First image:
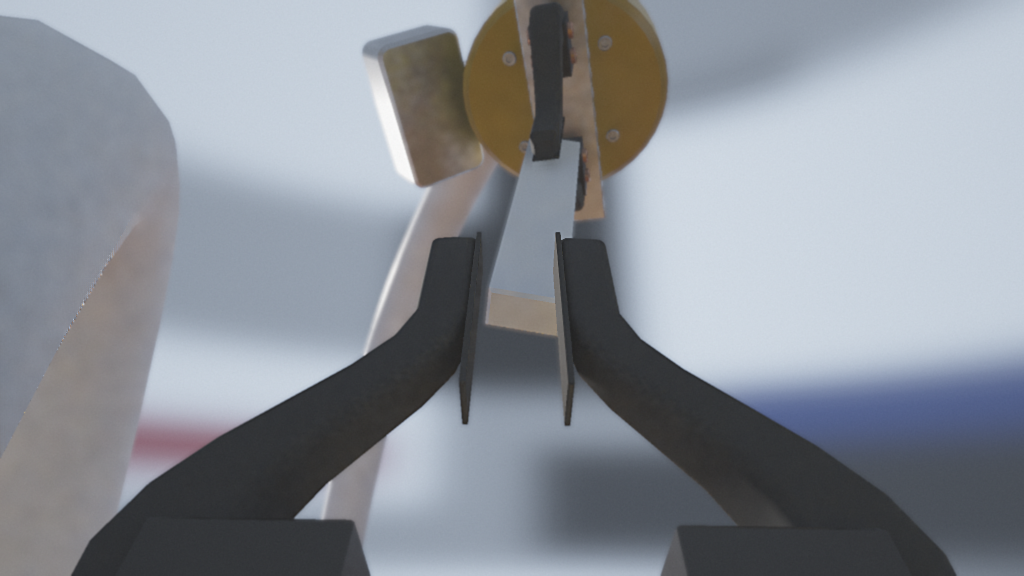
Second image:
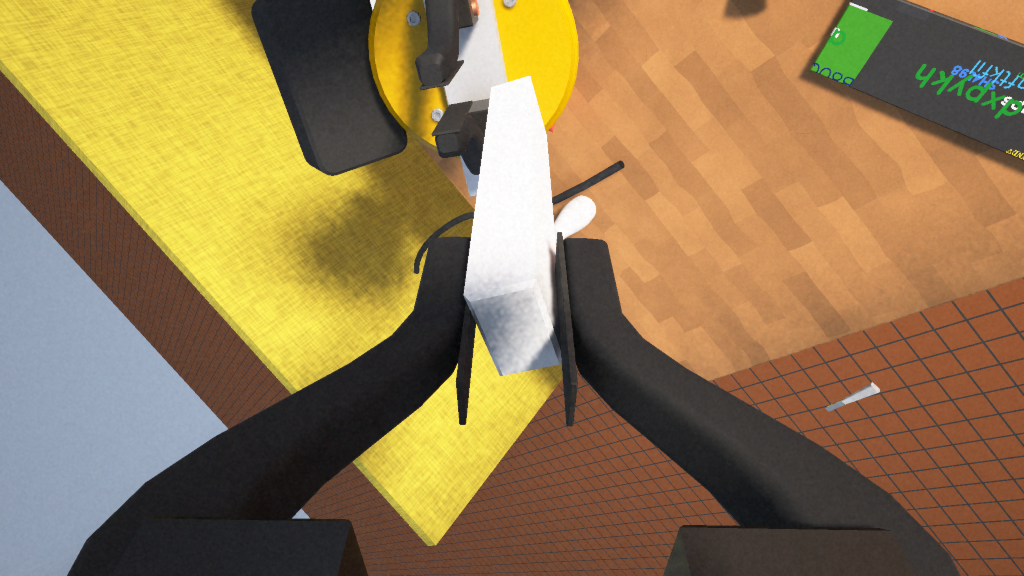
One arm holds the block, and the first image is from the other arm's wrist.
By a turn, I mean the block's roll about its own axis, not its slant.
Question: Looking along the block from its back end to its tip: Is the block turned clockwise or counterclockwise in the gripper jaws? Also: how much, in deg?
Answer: counterclockwise, 17.0°

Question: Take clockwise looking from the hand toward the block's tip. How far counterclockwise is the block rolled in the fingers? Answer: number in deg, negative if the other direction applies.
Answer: 17.0

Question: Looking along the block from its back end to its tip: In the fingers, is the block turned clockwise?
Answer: no
